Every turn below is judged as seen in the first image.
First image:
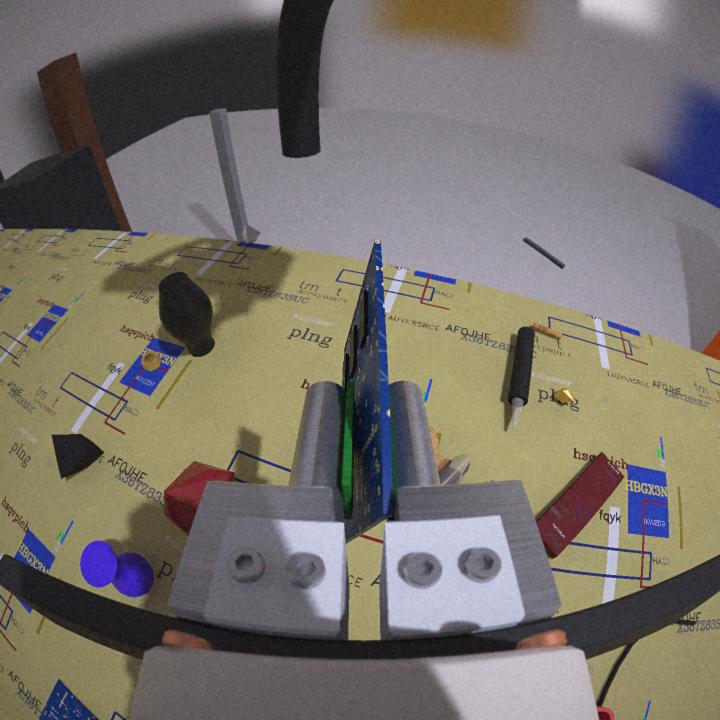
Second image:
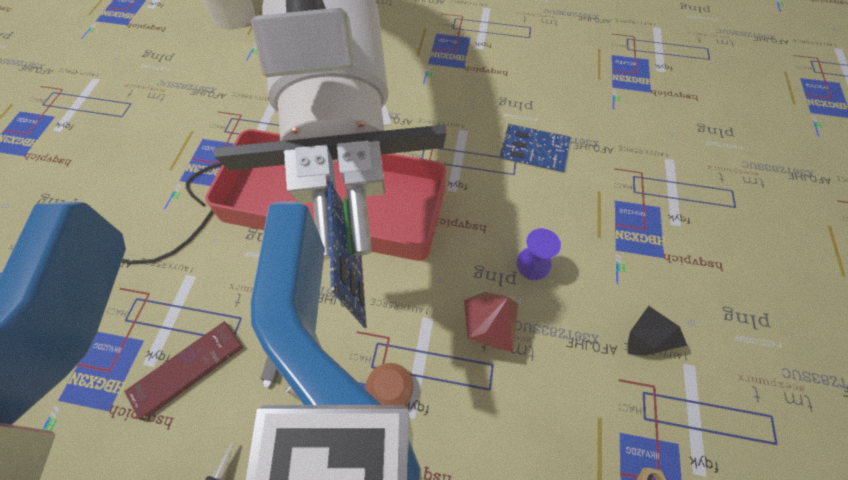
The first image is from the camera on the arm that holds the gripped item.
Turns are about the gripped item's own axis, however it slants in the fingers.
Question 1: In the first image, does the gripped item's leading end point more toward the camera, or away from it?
away
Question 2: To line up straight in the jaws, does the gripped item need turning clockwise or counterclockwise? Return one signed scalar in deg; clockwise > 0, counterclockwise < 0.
-12
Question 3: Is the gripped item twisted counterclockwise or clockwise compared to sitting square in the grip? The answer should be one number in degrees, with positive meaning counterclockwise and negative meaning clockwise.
-12
